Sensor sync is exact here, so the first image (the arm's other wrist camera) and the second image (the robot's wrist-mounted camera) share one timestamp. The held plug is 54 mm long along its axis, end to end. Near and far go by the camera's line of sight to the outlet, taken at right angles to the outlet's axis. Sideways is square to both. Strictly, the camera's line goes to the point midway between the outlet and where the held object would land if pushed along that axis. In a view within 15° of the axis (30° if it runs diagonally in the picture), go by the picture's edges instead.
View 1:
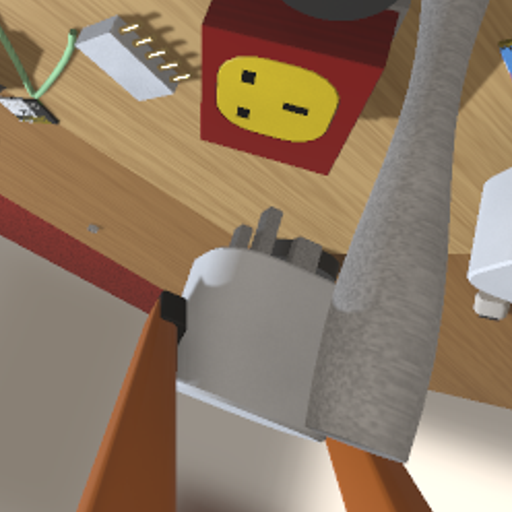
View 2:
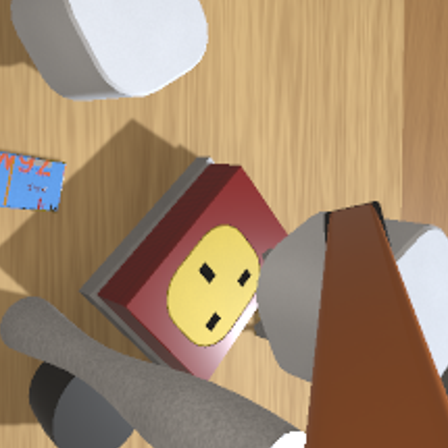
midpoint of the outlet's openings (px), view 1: (273, 103)
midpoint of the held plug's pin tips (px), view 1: (286, 231)
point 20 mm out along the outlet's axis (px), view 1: (256, 154)
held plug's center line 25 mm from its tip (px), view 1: (262, 309)
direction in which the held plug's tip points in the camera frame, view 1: [0.35, -0.88, 0.31]
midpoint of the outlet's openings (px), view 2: (217, 284)
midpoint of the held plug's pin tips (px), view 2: (274, 280)
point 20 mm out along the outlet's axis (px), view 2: (251, 295)
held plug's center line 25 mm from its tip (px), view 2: (334, 296)
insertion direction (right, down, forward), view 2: [-0.71, -0.03, 0.70]
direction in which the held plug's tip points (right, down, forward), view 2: [-0.71, -0.03, 0.70]
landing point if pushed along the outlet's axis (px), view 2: (195, 259)
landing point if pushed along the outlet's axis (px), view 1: (321, 115)
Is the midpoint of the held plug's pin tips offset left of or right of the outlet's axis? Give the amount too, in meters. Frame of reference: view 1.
0.0159 m right
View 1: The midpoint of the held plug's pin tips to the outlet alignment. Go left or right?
left
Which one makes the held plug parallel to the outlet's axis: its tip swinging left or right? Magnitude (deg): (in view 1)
0.0°
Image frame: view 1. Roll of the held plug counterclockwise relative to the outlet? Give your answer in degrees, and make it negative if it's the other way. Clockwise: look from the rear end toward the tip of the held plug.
-17.4
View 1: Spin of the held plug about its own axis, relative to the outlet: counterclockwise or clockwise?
clockwise
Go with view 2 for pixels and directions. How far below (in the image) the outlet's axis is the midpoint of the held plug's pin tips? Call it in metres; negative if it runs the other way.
-0.0069
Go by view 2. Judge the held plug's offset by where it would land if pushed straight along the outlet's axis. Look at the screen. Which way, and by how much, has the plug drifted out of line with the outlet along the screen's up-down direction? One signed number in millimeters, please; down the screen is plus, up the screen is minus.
-6.9 mm
